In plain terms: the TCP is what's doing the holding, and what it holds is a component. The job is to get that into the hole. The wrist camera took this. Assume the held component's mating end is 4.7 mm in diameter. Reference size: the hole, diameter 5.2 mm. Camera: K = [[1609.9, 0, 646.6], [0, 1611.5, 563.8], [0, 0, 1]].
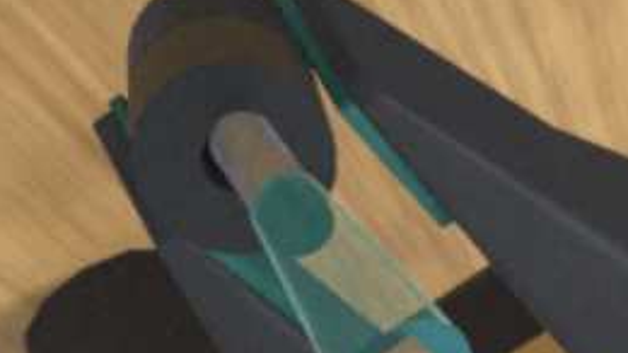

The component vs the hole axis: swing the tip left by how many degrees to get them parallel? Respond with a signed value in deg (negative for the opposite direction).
-14
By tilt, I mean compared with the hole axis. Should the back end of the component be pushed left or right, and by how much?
Left, 14°
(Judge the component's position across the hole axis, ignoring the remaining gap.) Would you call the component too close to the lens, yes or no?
Yes
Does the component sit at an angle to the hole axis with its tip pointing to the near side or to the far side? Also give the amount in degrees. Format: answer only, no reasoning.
near side, 12°
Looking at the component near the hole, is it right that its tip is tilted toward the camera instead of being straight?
Yes
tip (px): x=236, y=132
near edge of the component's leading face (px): x=233, y=111
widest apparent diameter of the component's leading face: 47 px
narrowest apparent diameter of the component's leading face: 41 px
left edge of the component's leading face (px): x=213, y=138
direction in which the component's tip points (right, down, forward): [-0.50, -0.65, 0.58]
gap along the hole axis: 3 mm
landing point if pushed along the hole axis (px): x=233, y=118
